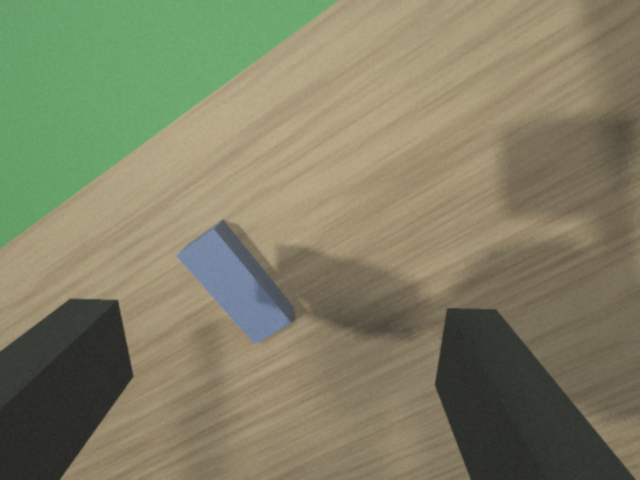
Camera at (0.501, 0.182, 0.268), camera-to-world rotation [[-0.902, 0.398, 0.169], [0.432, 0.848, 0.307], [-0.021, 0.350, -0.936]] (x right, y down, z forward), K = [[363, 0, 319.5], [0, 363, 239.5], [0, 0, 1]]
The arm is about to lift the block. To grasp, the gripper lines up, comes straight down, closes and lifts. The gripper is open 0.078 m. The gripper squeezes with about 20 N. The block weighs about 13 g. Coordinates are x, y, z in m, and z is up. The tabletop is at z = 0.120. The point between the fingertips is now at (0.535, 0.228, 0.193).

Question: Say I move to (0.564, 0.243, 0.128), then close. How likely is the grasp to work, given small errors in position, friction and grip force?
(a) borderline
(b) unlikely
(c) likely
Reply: c

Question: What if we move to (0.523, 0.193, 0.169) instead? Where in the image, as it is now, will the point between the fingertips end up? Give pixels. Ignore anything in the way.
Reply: (271, 177)

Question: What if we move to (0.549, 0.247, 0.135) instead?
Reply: (289, 305)
